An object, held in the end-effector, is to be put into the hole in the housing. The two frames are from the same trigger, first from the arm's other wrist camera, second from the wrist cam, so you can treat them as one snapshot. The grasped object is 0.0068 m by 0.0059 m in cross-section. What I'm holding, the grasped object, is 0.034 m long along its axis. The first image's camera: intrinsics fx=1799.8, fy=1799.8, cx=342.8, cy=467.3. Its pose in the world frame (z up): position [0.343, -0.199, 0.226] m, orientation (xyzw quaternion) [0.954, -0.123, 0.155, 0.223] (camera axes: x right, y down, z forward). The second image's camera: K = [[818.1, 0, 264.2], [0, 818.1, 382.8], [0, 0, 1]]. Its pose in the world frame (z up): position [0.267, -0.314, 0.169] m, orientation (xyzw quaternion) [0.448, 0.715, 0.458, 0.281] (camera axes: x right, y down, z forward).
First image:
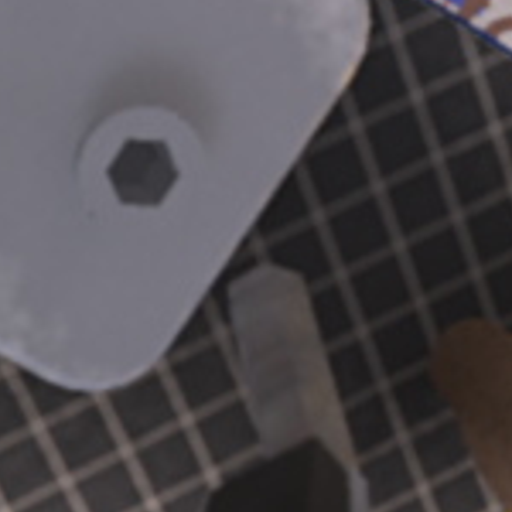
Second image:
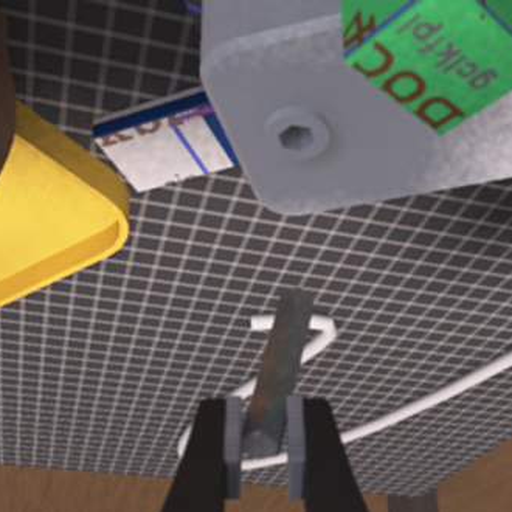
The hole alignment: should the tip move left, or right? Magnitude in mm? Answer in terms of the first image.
0.4 mm left

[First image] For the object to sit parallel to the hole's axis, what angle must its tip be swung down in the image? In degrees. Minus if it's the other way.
21

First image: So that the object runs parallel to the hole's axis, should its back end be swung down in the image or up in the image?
up

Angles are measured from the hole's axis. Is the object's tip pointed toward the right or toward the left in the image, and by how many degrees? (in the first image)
Toward the right, 8°

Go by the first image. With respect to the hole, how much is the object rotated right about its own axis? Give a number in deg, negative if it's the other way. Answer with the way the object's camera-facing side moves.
16

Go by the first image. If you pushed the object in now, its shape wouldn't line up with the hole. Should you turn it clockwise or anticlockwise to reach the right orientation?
Turn it anticlockwise.

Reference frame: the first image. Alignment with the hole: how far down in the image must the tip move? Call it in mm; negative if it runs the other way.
-0.6
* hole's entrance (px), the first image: (143, 172)
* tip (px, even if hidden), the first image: (265, 292)
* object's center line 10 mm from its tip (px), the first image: (287, 374)
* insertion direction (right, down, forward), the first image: [-0.35, -0.39, 0.85]
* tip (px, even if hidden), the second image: (297, 299)
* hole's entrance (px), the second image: (296, 138)
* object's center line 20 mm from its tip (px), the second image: (277, 379)
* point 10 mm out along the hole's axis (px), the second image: (297, 179)
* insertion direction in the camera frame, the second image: [-0.01, -0.91, 0.42]
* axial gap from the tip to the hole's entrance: 36.7 mm
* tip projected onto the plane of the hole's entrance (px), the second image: (292, 138)
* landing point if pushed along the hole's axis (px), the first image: (147, 178)
